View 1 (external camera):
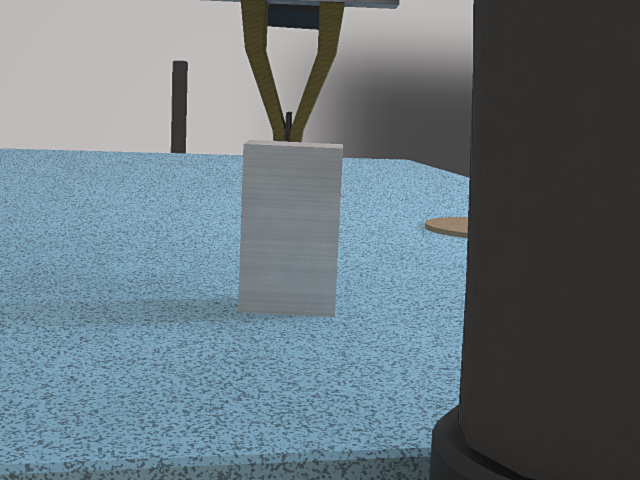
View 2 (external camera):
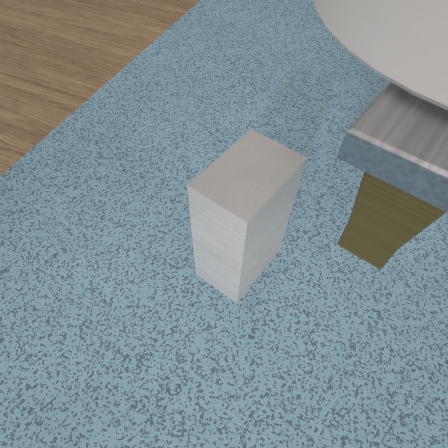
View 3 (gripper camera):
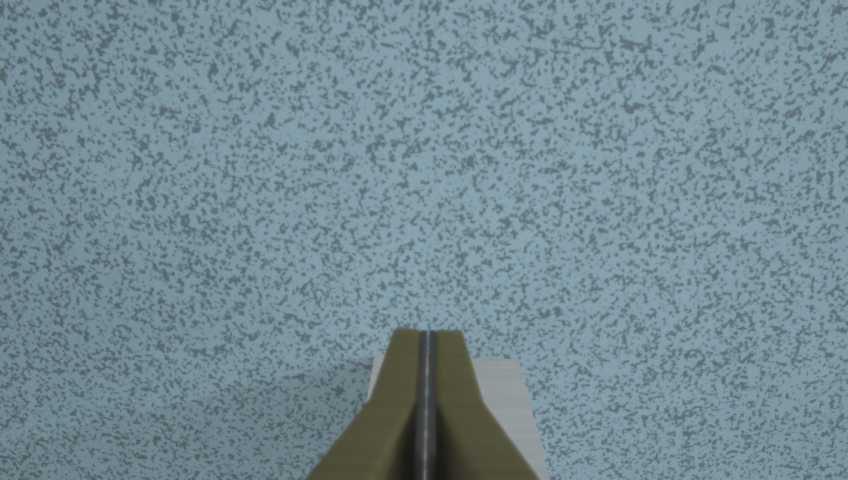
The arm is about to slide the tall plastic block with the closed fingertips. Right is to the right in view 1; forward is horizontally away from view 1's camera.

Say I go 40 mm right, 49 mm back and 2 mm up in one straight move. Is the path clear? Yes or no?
No
